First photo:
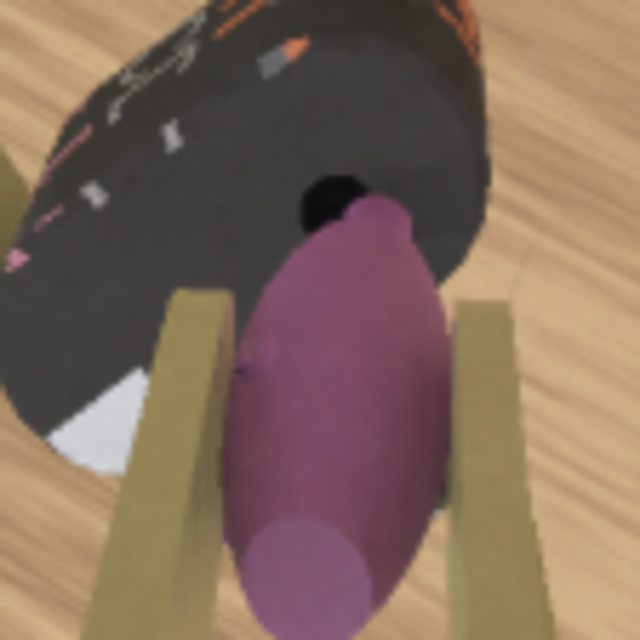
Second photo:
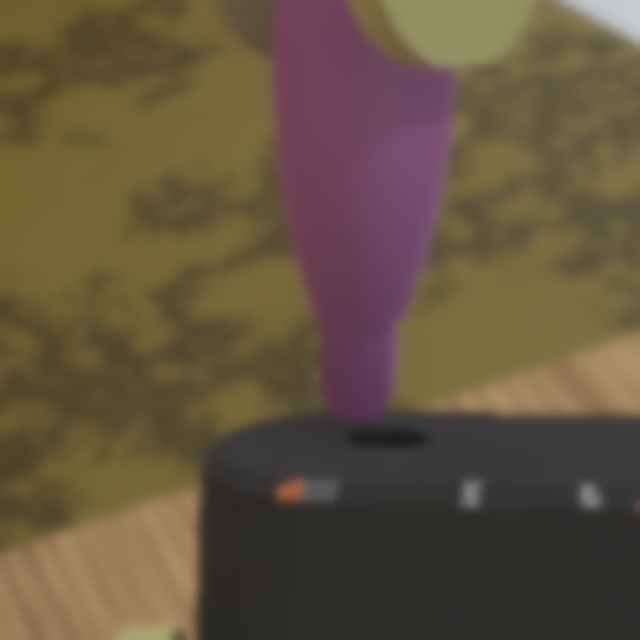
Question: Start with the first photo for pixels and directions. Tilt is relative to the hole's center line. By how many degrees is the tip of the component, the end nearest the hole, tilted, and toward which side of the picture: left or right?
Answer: 4° to the right
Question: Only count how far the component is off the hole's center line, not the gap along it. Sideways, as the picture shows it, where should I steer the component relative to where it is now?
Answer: Further left
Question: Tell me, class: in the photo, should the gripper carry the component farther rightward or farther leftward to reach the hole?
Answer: It should carry it farther leftward.
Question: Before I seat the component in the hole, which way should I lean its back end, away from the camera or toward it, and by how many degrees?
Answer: Away from the camera, by 3 degrees.
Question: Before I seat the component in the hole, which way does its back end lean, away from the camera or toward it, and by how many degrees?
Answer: Toward the camera, by 3 degrees.
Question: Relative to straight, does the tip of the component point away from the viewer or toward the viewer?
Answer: away
